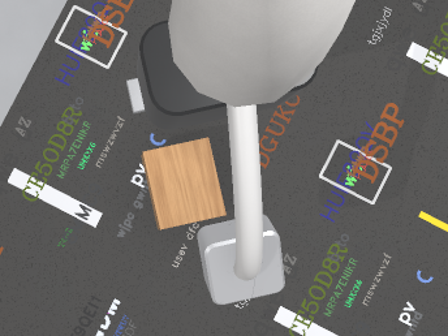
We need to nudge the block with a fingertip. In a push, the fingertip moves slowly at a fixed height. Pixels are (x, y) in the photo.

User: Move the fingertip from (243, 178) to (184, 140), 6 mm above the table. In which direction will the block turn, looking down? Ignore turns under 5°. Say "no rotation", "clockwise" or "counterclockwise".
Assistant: counterclockwise
